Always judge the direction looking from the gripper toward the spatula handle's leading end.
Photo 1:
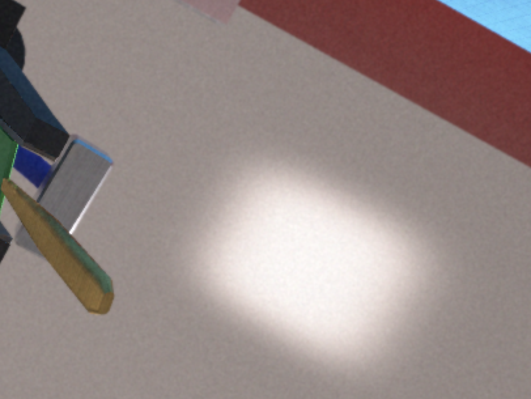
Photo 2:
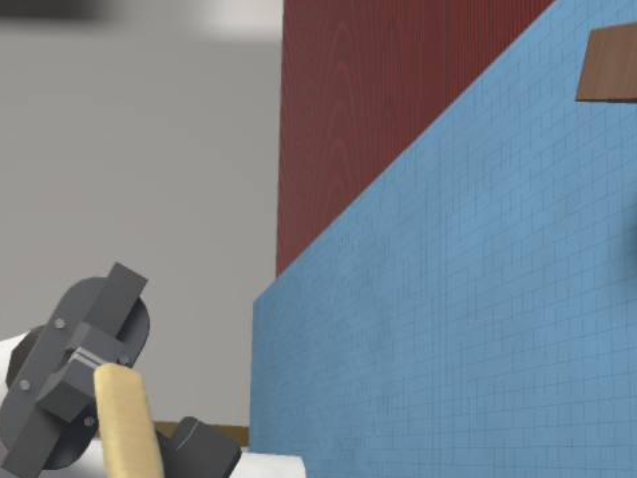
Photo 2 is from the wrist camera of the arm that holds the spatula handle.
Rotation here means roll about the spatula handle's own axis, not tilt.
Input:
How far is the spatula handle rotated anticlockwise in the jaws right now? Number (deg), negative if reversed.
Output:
-16

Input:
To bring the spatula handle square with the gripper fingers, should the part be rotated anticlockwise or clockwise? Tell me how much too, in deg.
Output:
anticlockwise, 16°
